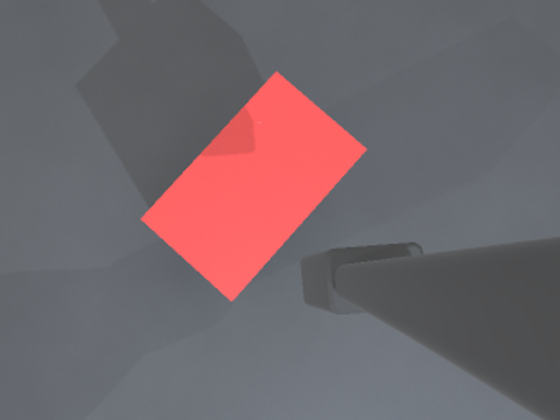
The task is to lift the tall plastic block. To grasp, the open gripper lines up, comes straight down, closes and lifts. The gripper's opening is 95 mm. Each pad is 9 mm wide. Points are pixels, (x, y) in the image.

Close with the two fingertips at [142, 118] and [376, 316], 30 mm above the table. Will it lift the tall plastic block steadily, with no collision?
Yes
